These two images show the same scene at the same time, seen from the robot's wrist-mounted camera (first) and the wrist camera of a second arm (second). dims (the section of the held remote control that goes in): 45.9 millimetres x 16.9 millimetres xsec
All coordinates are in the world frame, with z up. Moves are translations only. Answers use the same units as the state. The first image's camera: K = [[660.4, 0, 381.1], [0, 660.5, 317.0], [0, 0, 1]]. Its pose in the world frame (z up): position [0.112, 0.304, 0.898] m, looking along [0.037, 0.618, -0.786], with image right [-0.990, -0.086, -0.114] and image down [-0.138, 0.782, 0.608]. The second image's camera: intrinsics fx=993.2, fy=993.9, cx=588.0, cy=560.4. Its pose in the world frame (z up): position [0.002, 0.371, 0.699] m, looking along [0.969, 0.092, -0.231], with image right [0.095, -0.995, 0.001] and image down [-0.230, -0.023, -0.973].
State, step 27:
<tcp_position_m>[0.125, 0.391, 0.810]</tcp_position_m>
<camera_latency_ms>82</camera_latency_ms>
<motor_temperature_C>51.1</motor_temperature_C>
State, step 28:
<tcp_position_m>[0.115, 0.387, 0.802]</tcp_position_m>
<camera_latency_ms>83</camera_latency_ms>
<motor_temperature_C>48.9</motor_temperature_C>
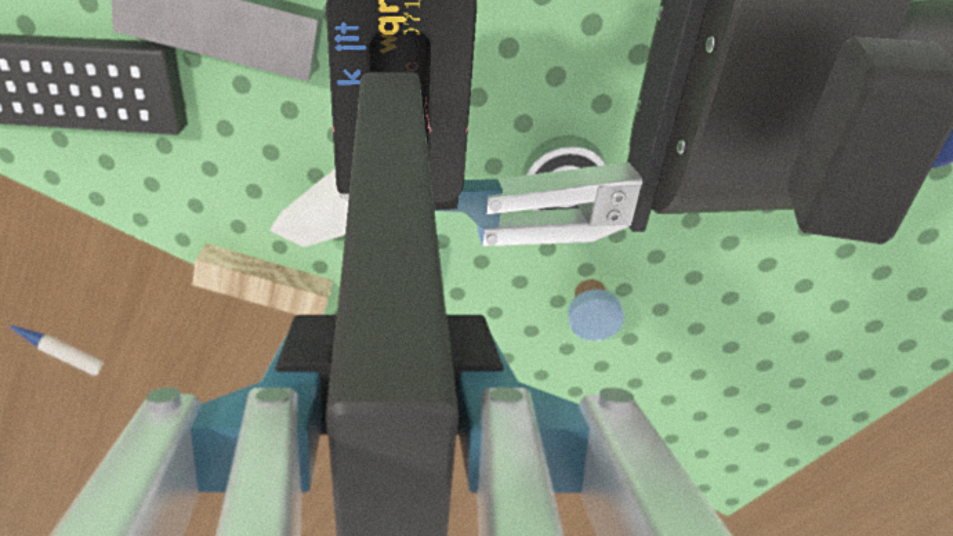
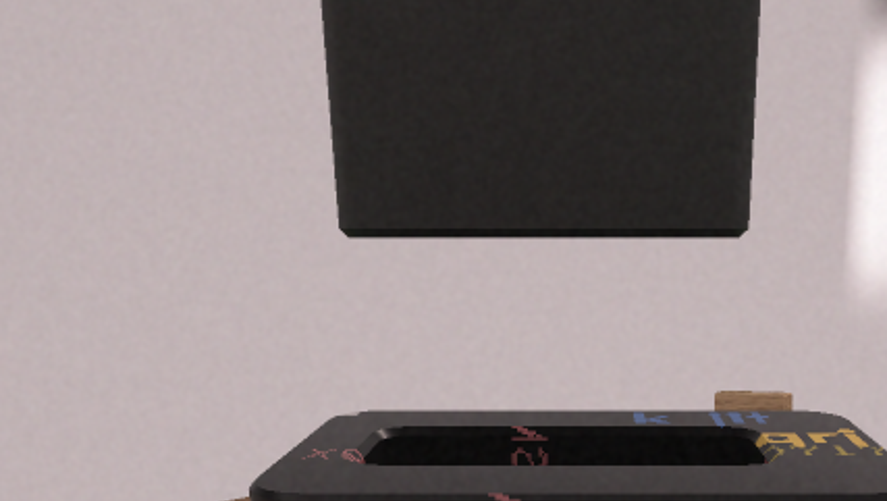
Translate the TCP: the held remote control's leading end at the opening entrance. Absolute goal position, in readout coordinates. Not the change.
[0.115, 0.385, 0.778]
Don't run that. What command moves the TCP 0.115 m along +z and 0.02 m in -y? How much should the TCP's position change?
[0.000, -0.020, 0.115]
